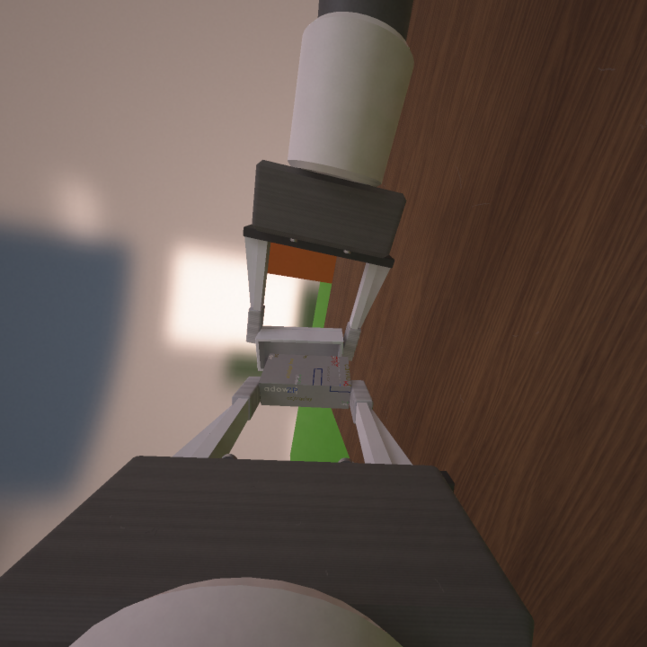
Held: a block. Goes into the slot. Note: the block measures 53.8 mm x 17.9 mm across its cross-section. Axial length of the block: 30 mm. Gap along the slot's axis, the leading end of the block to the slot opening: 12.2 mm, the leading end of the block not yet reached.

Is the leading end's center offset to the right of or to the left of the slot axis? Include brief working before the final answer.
Leading end at x=308, y=365, slot at x=299, y=356
Gap along the axis ≈ 12.2 mm
Pushed straight in, it lands at x=309, y=356
Its miss has a component of 10.1 px right
Scale that way ≈ 1.34 px/mm
Offset = 10.1 / 1.34 = 7.5 mm
Answer: right
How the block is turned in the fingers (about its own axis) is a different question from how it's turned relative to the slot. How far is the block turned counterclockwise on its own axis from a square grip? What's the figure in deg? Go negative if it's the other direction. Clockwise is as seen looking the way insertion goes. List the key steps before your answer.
Across its leading end, its midline runs from x=270, y=364 to x=346, y=367
Square in the fingers, that would run from x=270, y=364 to x=346, y=367
So it's rolled about 0°
Answer: 0
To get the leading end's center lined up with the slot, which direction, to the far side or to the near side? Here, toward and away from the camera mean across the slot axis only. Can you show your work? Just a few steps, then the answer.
Leading end at x=308, y=365, slot at x=299, y=356
Gap along the axis ≈ 12.2 mm
Pushed straight in, it lands at x=309, y=356
Its miss has a component of 1.7 px to the near side
Scale that way ≈ 1.15 px/mm
Offset = 1.7 / 1.15 = 1.5 mm
Answer: far side
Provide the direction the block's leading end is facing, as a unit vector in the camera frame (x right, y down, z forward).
[0.02, -0.45, 0.89]
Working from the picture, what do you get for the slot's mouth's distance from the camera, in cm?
18.8 cm
